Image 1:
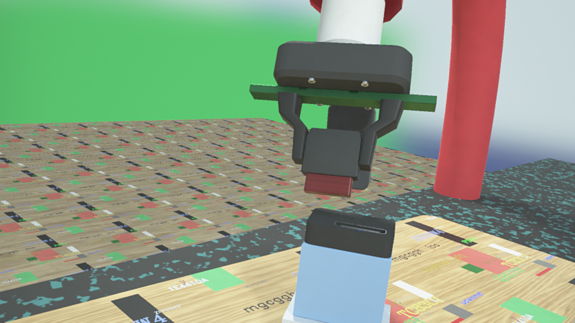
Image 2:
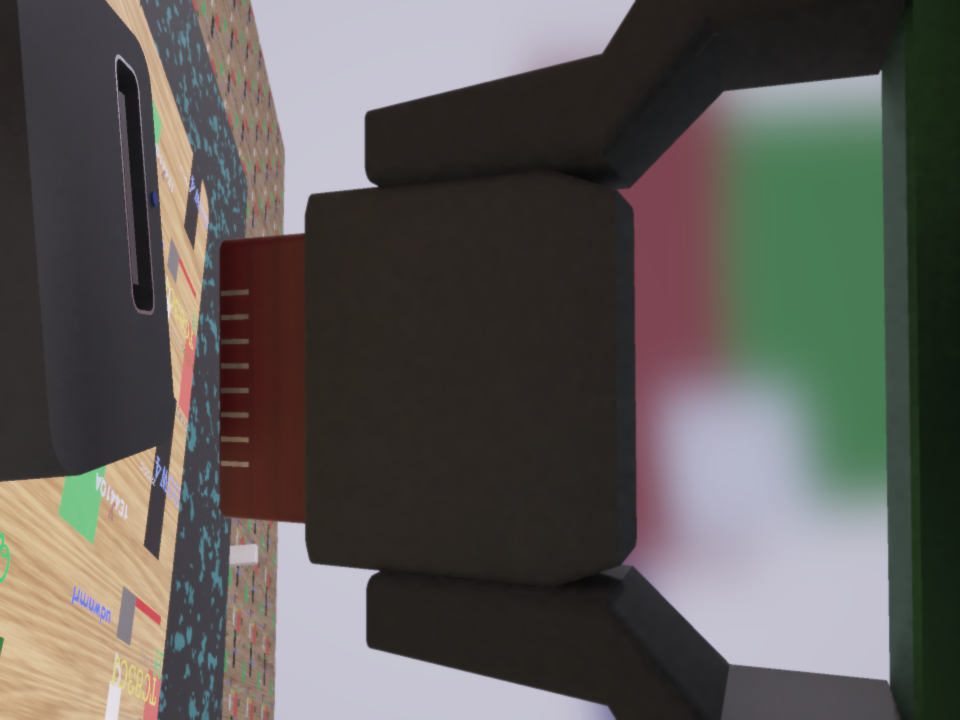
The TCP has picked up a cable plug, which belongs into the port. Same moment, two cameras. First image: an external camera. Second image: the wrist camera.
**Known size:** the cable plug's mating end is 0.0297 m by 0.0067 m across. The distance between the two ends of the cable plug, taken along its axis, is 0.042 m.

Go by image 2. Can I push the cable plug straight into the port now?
Not yet. Swing the cable plug's back end 28 degrees away from the camera, pivoting on its leading end. Turn it 2 degrees counterclockwise, as seen from its back end. Shift the cable plug 23 mm up in the image and 16 mm away from the camera. Then push it straight in.
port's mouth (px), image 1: (360, 227)
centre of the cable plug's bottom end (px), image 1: (327, 194)
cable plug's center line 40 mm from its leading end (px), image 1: (335, 135)
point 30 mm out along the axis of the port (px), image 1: (367, 180)
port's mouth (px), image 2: (135, 188)
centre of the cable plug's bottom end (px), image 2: (238, 377)
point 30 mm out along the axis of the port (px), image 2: (377, 177)
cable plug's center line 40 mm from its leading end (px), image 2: (600, 377)
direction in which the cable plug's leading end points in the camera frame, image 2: [-0.93, 0.01, 0.36]
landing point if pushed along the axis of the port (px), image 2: (108, 386)
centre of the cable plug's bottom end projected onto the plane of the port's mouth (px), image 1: (324, 214)
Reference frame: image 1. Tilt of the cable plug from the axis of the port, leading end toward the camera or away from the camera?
toward
